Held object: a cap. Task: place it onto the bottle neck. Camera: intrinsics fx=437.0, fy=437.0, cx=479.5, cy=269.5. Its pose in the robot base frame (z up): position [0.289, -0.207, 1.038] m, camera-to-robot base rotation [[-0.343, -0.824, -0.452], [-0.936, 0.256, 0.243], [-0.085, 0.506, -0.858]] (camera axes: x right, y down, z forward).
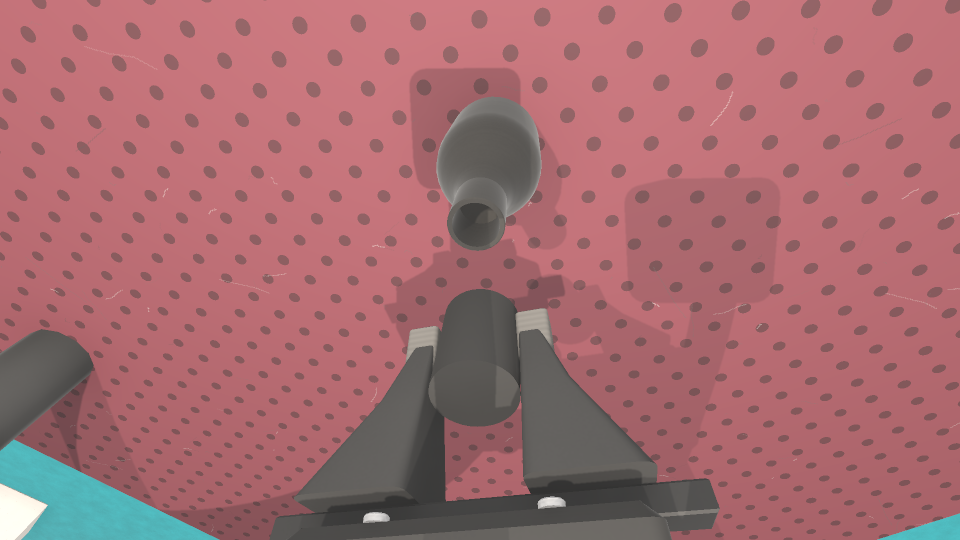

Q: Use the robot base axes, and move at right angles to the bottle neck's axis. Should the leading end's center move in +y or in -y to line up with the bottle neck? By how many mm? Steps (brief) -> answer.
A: Move right ≈ -6.4 mm, along [-0.48, -0.88, 0.00]
Move away from the camera ≈ -28.1 mm, along [-0.88, 0.48, 0.00]
y: -6.4 × -0.88 + -28.1 × 0.48 = -7.9 mm
Final answer: 7.9 mm -y
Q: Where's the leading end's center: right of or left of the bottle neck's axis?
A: right
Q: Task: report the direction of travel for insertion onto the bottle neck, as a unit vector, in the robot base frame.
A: [0.00, 0.00, -1.00]
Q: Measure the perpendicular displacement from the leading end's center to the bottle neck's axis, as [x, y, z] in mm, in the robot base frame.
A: [27.8, -7.7, 0.0]
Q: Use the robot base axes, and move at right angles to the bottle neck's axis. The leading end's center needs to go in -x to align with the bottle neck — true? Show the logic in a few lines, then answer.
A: Move right ≈ -6.4 mm, along [-0.48, -0.88, 0.00]
Move away from the camera ≈ -28.1 mm, along [-0.88, 0.48, 0.00]
x: -6.4 × -0.48 + -28.1 × -0.88 = 27.8 mm
Final answer: no
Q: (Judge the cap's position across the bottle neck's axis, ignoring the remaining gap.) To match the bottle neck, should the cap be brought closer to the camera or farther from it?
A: Closer
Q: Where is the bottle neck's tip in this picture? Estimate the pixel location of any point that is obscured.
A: (475, 225)
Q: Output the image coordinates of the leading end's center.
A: (481, 319)
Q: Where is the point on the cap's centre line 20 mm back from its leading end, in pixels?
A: (477, 364)
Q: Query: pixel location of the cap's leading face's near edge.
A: (487, 289)
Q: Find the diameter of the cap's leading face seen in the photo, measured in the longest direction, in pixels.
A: 74
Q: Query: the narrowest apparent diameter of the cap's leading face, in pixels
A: 59
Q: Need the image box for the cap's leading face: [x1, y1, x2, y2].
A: [445, 288, 519, 348]
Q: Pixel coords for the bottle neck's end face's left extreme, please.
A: (447, 220)
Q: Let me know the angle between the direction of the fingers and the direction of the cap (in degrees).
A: 15
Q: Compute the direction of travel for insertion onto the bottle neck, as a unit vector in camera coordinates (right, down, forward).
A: [0.08, -0.51, 0.86]
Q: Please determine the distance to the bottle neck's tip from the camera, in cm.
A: 12.7 cm
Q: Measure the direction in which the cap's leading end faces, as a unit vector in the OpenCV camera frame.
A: [0.06, -0.50, 0.86]
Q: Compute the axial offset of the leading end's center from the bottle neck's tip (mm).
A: 6.6
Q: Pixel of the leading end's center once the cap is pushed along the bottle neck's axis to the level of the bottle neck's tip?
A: (483, 307)
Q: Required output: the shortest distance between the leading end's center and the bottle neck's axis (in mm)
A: 28.8
